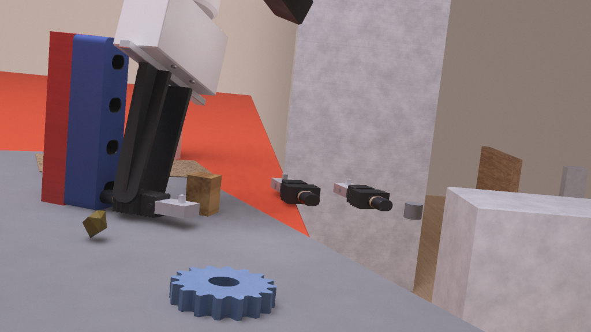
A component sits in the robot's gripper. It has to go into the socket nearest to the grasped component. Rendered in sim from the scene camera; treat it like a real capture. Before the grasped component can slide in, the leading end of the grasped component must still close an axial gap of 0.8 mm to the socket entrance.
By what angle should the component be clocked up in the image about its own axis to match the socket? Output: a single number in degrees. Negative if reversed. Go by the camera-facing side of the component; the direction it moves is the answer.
-2
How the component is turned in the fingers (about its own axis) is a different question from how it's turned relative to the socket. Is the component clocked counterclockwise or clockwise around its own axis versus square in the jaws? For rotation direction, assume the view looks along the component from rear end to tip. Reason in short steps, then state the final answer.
Across its tip, its midline runs from [105, 202] to [105, 189]
Square in the fingers, that would run from [104, 202] to [107, 190]
So it's rolled about 19° counterclockwise
Answer: counterclockwise
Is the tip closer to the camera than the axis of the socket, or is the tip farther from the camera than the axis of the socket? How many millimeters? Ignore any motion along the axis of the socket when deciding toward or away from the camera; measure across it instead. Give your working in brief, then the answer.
Tip at [105, 196], socket at [109, 188]
Gap along the axis ≈ 0.8 mm
Pushed straight in, it lands at [104, 195]
Its miss has a component of 3.6 px closer to the camera
Scale that way ≈ 0.68 px/mm
Offset = 3.6 / 0.68 = 5.3 mm
Answer: 5.3 mm closer
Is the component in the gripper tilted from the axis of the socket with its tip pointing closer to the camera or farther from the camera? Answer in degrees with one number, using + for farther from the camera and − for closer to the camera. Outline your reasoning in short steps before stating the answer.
Tip at [105, 196]
50 mm back along its center line: [157, 204]
If it were straight, that would be at [160, 206]
The difference has a component of 3.0 px closer to the camera
At about 0.62 px/mm, that's 3.0 / 0.62 = 4.8 mm
Its rear end leans asin(4.8 / 50) = 6° that way, so its tip points farther from the camera
Answer: 6
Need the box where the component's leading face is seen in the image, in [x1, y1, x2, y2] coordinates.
[99, 189, 111, 202]
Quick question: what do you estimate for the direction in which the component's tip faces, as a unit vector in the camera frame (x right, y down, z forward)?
[-0.90, -0.12, 0.41]
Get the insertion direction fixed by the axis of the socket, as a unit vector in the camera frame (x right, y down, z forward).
[-0.94, -0.15, 0.32]
